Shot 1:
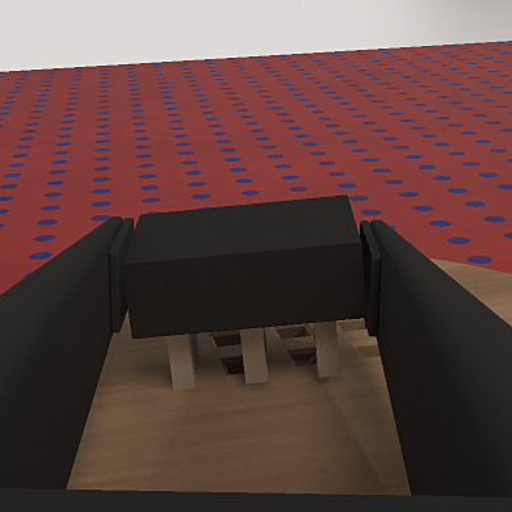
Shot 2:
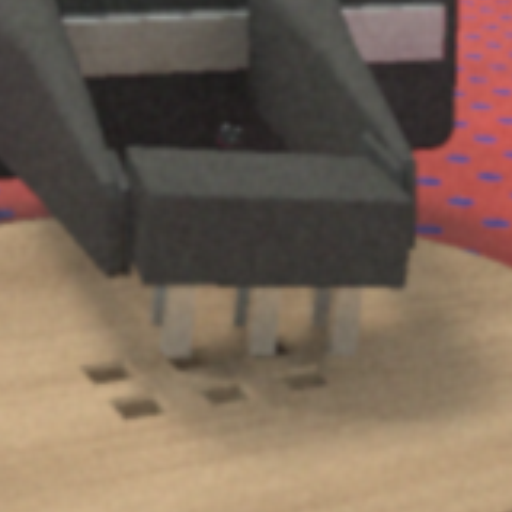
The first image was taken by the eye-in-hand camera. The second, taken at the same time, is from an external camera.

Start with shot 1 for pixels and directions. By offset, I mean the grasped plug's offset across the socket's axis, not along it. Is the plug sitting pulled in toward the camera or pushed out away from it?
Pulled in toward the camera, 10.2 mm.
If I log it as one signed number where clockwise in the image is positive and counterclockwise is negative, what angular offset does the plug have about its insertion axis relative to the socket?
12°
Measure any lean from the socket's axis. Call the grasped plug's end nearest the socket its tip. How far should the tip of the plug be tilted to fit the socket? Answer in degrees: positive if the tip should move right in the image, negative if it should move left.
-4°
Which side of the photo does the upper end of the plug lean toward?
The left.
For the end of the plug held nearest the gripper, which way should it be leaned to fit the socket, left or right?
right
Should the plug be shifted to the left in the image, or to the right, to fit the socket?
It should be shifted to the right.
